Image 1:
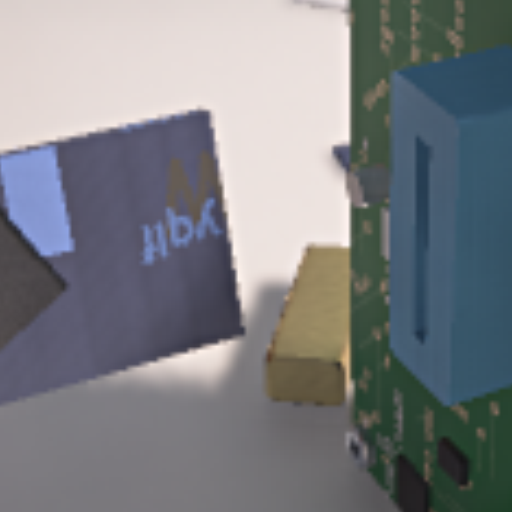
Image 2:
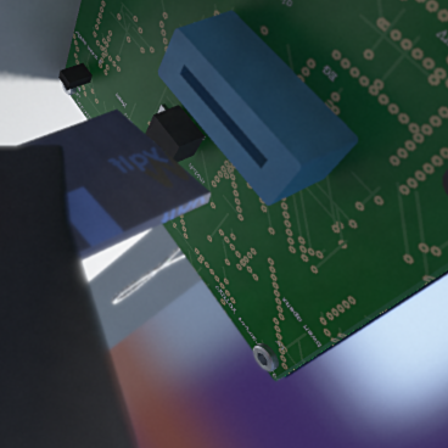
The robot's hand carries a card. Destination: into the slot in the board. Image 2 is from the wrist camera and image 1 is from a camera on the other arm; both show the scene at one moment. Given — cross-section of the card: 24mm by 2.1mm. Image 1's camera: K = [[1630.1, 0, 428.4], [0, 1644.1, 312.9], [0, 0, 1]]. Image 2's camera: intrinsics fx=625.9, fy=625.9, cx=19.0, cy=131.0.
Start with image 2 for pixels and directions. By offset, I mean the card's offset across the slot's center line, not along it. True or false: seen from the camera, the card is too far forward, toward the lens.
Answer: True

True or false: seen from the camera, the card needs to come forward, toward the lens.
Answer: False

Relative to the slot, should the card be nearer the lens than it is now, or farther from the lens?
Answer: Farther

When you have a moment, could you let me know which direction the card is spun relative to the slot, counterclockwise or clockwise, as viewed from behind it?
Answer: Counterclockwise
